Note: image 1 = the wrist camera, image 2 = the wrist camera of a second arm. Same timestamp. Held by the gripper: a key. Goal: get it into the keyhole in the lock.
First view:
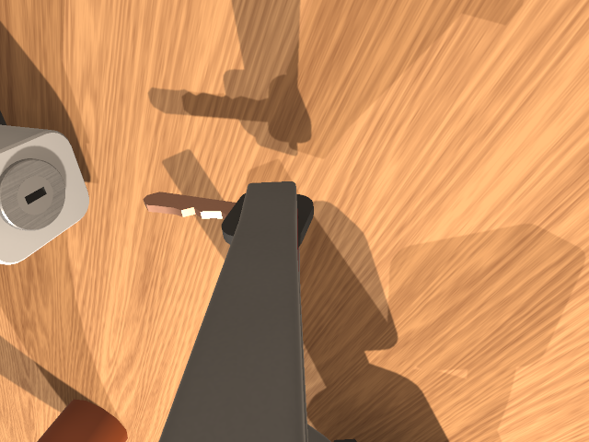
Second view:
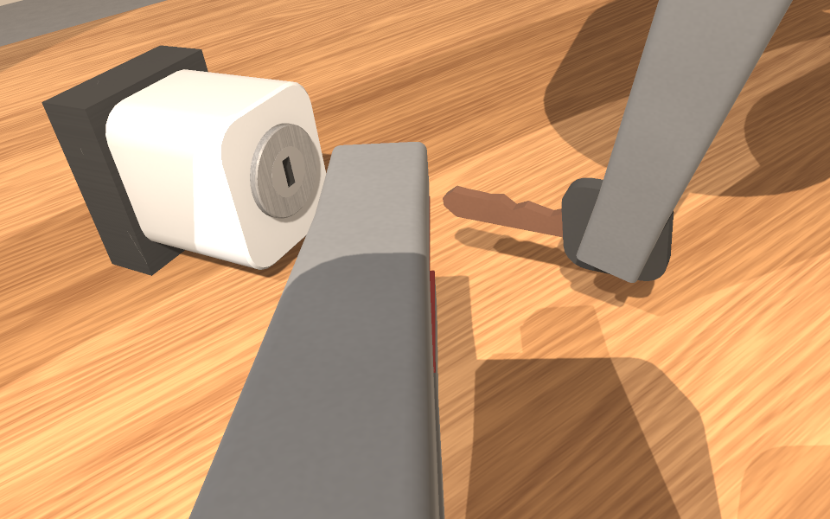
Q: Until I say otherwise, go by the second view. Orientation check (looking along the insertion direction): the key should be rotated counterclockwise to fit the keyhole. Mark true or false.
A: False

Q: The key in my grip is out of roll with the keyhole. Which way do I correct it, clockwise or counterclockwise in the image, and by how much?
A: Clockwise, by 5°.

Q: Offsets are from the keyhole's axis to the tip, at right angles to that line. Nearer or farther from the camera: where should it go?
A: nearer

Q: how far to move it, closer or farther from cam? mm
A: closer, 3.9 mm
